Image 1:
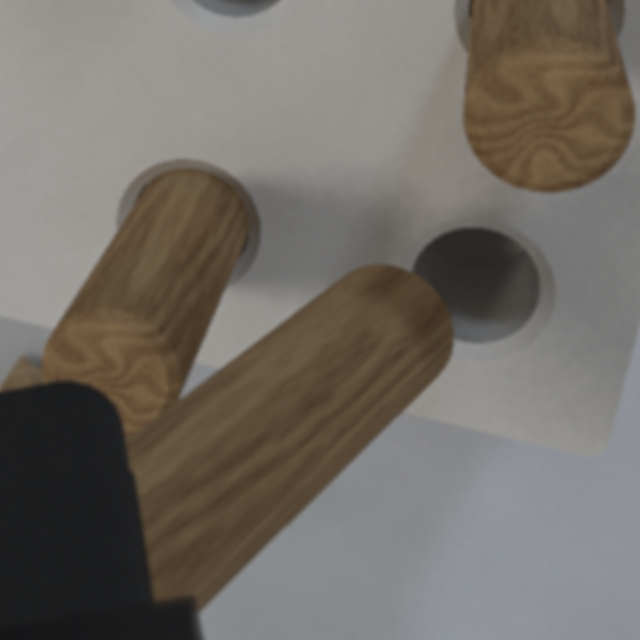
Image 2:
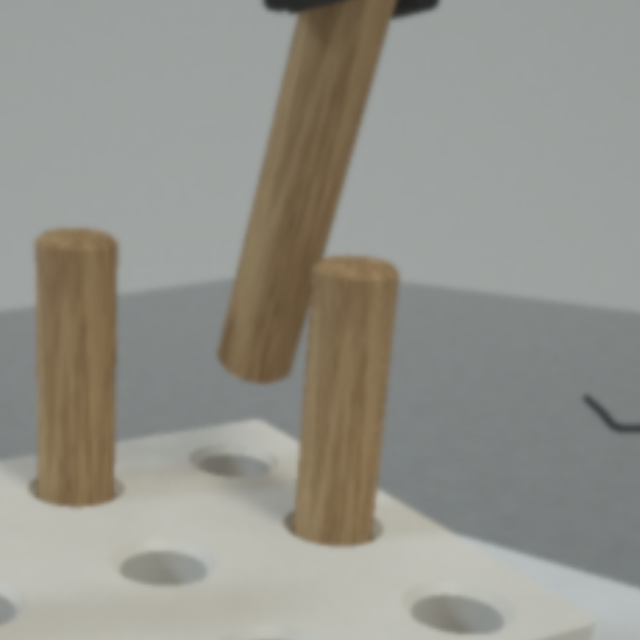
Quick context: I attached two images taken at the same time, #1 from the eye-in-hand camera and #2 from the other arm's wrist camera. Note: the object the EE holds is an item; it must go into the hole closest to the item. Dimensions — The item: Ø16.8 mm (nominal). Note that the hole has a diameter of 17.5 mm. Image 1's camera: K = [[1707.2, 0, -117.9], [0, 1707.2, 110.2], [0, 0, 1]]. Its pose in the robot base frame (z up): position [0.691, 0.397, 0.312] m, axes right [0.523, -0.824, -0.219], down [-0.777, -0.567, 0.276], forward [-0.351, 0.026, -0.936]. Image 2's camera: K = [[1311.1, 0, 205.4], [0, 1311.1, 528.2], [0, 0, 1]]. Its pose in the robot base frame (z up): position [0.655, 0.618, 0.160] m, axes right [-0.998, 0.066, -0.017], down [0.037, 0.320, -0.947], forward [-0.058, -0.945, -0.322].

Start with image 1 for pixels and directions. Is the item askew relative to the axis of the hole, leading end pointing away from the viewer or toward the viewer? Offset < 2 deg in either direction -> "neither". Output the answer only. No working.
neither
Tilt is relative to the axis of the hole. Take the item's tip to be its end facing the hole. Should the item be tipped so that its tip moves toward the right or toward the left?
Its tip should move toward the left.
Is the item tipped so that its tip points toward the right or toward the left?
Its tip points toward the right.
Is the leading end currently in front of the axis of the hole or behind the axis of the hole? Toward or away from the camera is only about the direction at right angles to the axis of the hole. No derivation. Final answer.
in front
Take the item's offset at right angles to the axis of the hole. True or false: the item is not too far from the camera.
True
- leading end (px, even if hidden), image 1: (391, 324)
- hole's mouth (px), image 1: (474, 290)
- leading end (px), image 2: (253, 365)
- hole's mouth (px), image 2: (233, 460)
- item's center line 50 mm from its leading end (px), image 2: (308, 152)
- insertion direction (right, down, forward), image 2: [-0.04, 0.91, 0.42]
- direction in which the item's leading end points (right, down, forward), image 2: [-0.20, 0.77, 0.61]
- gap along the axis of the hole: 26.6 mm
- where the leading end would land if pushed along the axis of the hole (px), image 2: (246, 477)
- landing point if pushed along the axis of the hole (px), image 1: (402, 255)
